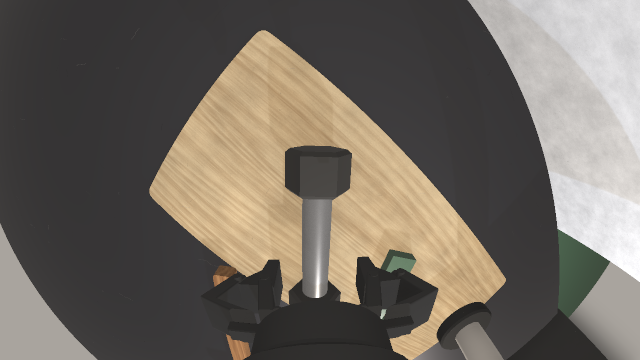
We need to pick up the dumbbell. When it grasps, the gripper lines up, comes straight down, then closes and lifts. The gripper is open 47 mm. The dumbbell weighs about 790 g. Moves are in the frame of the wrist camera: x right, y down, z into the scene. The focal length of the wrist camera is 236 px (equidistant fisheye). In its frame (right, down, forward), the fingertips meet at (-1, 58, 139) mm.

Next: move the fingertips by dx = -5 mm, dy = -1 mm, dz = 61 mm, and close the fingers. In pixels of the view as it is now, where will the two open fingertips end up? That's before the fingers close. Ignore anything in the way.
(286, 246) and (340, 244)

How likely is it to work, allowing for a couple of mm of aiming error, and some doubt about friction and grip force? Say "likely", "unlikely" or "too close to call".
likely

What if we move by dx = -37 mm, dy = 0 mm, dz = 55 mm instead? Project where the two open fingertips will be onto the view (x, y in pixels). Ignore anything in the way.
(249, 247) and (302, 247)

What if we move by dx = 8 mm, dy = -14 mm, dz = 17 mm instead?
(296, 246) and (365, 243)

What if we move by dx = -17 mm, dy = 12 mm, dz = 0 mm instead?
(256, 288) and (328, 288)

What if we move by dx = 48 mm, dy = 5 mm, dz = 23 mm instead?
(353, 268) and (413, 262)
